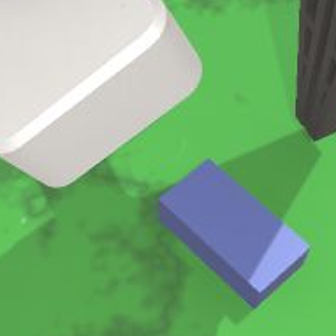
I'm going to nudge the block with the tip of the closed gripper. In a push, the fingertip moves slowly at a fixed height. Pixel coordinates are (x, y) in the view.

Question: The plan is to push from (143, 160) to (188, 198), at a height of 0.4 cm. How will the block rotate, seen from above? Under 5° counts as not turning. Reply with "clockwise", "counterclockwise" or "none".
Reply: none
